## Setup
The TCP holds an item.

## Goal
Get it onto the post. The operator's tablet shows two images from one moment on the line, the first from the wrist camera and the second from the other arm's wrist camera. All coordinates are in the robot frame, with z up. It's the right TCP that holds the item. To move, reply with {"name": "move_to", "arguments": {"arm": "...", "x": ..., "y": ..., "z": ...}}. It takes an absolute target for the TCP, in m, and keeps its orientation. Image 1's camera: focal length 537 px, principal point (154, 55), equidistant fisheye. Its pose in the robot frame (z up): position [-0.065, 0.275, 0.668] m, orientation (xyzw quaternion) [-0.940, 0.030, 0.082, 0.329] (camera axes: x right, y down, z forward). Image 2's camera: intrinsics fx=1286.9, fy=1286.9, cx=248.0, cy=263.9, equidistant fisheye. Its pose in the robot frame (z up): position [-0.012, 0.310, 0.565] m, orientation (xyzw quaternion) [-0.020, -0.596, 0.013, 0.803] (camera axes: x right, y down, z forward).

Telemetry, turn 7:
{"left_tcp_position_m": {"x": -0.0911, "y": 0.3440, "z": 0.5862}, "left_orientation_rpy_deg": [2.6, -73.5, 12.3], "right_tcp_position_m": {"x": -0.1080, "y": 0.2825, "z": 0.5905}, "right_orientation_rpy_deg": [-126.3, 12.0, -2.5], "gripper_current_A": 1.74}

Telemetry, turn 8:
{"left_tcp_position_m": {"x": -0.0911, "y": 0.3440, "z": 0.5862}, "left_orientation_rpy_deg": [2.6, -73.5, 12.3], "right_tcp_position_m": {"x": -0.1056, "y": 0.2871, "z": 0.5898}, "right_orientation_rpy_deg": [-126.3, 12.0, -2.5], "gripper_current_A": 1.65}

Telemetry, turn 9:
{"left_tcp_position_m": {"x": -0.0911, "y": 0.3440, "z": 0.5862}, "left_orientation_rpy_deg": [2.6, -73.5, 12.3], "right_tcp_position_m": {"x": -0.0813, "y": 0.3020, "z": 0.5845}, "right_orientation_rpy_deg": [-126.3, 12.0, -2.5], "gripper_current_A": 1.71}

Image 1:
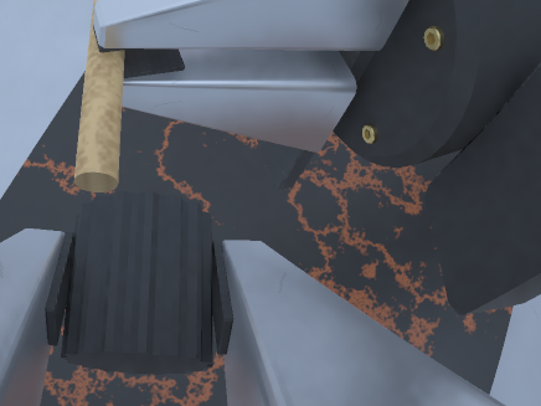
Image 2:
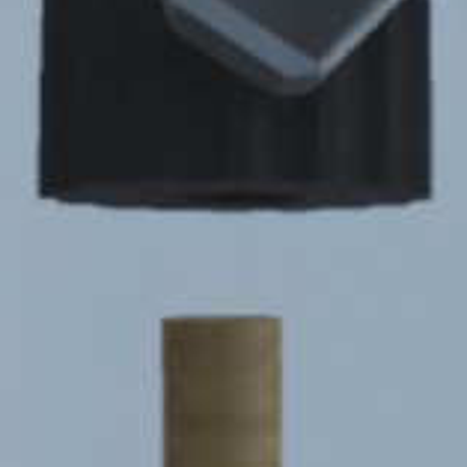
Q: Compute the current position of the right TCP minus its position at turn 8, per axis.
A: {"x": 0.0243, "y": 0.0149, "z": -0.0053}
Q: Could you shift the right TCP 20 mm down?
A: {"name": "move_to", "arguments": {"arm": "right", "x": -0.0813, "y": 0.3020, "z": 0.5645}}
